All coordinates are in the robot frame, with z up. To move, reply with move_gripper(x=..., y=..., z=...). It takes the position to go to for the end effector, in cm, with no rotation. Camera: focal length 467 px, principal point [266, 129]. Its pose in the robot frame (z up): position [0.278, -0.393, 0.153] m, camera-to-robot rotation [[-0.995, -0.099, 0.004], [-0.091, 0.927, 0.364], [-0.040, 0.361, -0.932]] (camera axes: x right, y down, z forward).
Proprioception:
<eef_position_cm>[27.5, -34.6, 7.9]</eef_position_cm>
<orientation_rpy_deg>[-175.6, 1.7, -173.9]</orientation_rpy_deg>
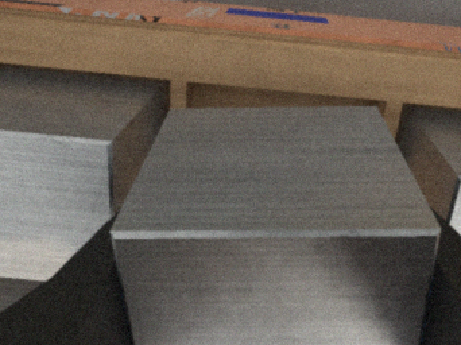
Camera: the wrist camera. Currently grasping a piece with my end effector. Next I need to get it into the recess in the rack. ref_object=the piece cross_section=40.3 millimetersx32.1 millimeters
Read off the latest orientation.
[-175.6, 1.7, -173.9]
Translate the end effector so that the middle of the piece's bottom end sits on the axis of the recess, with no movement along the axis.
move_gripper(x=27.4, y=-34.1, z=7.9)
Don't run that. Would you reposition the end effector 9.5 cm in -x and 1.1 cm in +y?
move_gripper(x=18.0, y=-33.5, z=7.9)
